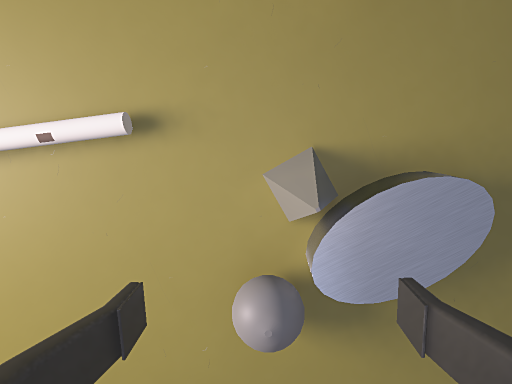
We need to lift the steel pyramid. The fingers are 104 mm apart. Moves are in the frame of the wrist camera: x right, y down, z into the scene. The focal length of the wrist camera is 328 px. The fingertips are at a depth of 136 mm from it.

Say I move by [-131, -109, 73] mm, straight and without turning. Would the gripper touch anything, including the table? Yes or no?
No
